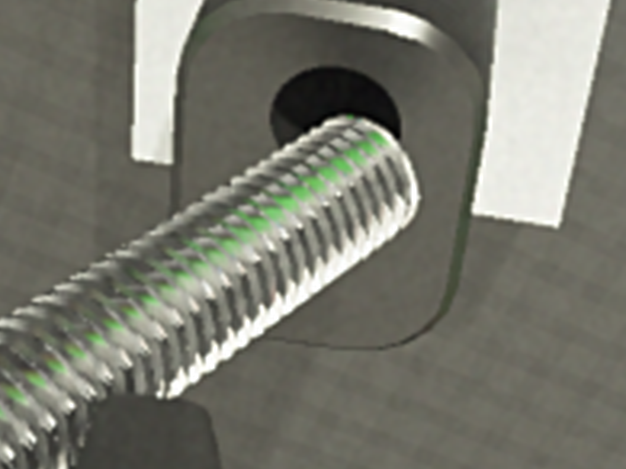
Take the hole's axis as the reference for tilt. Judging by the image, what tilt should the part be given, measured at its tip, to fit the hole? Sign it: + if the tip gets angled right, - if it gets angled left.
-29°
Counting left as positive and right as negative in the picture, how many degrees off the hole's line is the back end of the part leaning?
29°
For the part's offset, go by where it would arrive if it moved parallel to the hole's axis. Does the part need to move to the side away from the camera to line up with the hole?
Yes
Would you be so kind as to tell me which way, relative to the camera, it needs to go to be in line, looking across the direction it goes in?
Away from the camera
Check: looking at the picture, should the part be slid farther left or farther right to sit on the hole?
Farther left
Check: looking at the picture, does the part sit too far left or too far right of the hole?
Too far right
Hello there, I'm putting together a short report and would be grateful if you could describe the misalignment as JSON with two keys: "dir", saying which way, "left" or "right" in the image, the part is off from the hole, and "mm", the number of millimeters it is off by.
{"dir": "right", "mm": 4}
